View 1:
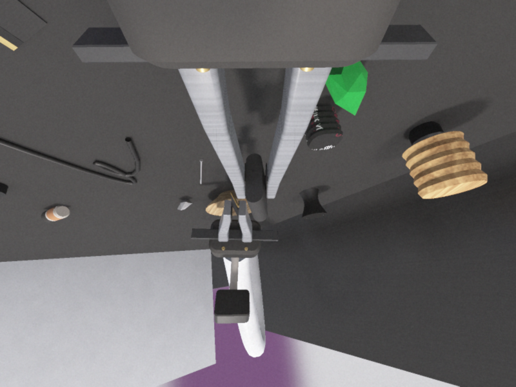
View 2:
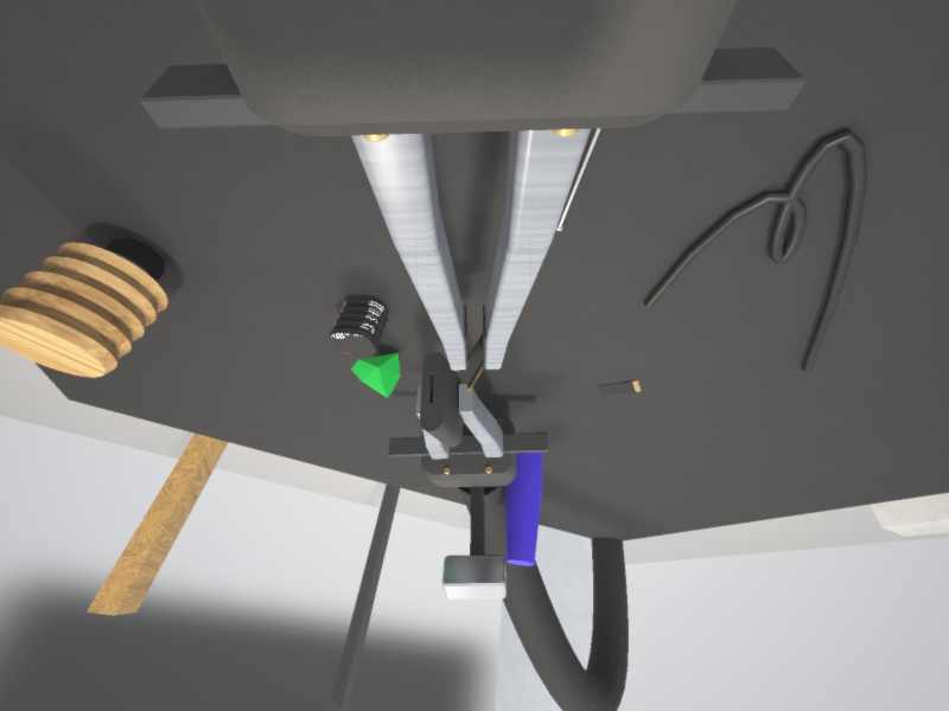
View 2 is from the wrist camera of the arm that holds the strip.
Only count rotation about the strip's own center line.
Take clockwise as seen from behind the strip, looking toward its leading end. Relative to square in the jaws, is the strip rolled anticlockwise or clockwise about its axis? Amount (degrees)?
28 deg clockwise

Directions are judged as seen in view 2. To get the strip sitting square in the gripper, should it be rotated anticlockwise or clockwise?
Anticlockwise

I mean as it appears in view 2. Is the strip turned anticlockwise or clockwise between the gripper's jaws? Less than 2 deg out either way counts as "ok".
Clockwise

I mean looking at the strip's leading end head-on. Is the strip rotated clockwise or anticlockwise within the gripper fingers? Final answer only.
Anticlockwise
